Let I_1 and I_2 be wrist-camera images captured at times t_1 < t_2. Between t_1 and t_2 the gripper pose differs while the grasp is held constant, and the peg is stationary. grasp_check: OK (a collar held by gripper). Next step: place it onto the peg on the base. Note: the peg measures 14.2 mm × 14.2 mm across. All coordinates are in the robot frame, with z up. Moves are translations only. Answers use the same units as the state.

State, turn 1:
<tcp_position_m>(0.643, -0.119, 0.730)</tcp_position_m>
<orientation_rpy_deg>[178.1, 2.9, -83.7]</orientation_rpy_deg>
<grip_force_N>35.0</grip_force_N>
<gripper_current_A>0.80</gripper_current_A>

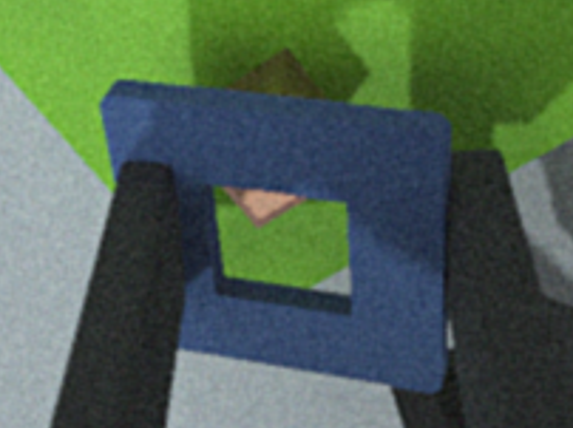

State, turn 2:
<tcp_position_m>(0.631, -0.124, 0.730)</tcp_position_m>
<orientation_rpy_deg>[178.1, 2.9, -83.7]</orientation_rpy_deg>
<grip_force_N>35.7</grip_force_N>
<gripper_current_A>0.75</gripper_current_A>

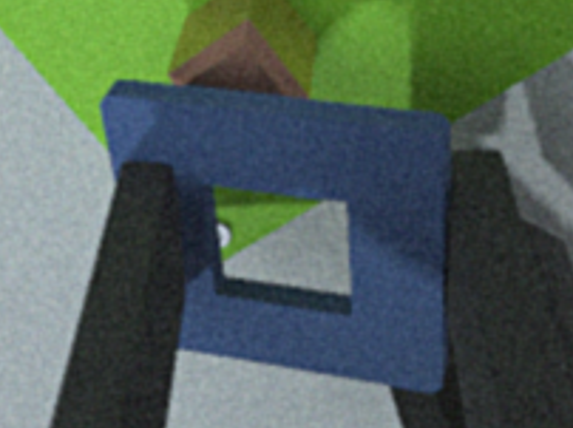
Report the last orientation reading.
[178.1, 2.9, -83.7]

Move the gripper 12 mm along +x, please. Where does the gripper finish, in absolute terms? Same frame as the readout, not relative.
(0.643, -0.124, 0.730)

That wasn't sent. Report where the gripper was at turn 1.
(0.643, -0.119, 0.730)
